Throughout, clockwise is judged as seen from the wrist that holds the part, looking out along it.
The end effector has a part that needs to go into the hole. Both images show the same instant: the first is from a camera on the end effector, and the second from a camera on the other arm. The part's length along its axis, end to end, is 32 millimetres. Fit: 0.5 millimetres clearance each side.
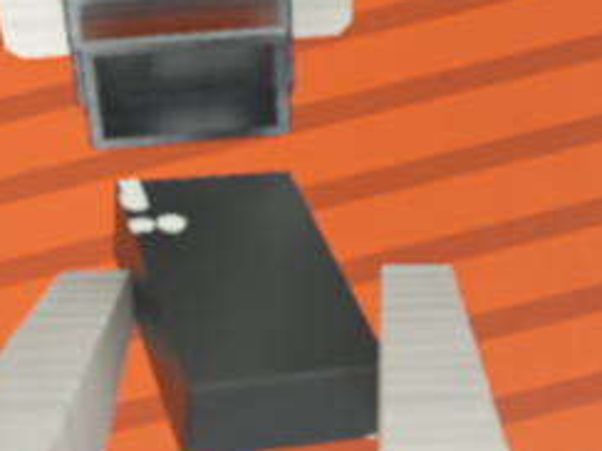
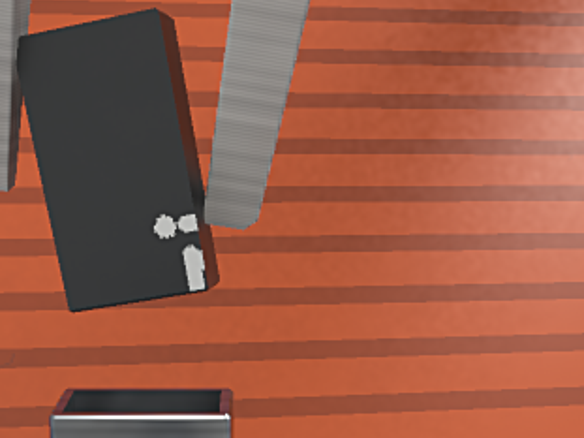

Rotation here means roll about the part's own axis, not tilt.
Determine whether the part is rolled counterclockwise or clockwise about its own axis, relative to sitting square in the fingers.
Clockwise
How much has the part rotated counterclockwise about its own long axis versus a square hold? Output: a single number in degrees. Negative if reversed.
-9.3
